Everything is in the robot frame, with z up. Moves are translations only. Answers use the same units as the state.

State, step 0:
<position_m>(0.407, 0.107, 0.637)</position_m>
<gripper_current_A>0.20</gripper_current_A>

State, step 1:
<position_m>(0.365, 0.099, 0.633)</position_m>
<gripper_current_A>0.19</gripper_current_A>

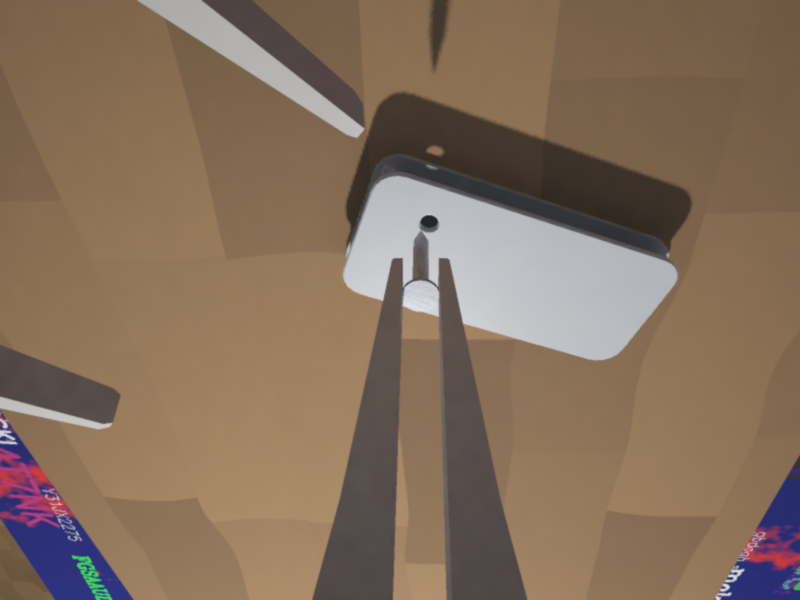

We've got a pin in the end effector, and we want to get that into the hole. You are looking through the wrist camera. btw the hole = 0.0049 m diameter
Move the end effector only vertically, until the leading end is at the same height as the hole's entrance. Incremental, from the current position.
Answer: (0.000, 0.000, -0.010)
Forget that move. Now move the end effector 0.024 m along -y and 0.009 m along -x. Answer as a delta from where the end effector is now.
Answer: (-0.009, -0.024, 0.000)
